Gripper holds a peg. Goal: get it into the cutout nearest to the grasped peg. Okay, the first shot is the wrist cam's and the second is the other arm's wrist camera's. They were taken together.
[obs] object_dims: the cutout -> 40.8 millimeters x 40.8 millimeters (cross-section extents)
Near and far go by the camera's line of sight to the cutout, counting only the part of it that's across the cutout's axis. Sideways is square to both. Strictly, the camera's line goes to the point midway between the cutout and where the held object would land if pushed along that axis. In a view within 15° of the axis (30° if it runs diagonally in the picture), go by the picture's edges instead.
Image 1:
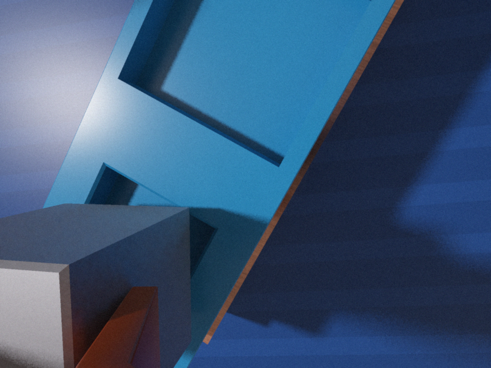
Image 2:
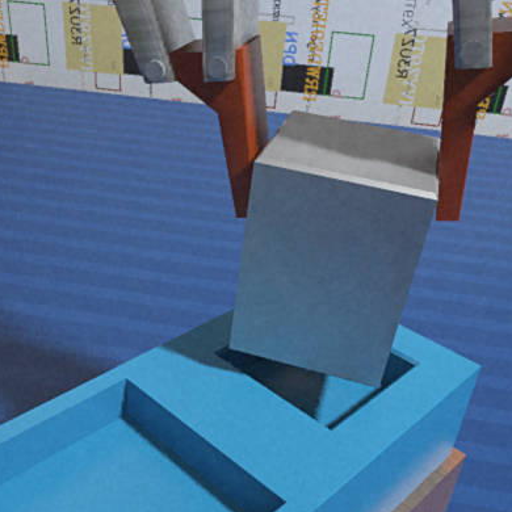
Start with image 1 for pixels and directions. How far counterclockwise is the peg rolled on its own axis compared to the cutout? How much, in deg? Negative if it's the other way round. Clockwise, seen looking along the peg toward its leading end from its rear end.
29
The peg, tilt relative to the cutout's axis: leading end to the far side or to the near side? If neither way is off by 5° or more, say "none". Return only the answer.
none
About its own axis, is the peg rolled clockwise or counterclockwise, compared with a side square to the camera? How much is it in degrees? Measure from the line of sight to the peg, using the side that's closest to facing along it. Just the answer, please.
clockwise, 34°
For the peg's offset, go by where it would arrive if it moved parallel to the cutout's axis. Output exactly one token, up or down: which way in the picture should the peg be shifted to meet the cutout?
up
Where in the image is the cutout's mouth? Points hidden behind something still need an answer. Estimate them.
(131, 251)
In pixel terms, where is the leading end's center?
(128, 269)
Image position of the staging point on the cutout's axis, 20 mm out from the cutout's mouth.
(99, 272)
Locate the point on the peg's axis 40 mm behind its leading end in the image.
(29, 334)
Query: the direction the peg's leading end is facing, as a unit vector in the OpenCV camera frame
[0.20, -0.10, 0.97]
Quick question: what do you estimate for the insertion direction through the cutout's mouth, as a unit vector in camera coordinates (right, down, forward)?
[0.15, -0.11, 0.98]
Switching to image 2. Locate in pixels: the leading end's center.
(315, 329)
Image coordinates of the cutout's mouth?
(317, 357)
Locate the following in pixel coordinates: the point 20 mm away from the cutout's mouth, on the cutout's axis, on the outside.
(327, 299)
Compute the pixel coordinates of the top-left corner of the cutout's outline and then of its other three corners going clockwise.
(217, 353), (307, 304), (416, 362), (330, 427)
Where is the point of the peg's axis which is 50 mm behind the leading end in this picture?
(351, 165)
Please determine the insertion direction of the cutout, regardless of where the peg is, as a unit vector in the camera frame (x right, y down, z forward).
[-0.06, 0.83, 0.55]
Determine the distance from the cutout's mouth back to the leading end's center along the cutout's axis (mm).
7.2 mm
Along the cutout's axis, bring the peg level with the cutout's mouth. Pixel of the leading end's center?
(311, 349)
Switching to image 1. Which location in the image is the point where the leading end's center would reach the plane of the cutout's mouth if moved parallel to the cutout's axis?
(139, 262)
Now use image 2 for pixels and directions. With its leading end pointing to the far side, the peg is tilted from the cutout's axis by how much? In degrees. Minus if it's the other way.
1
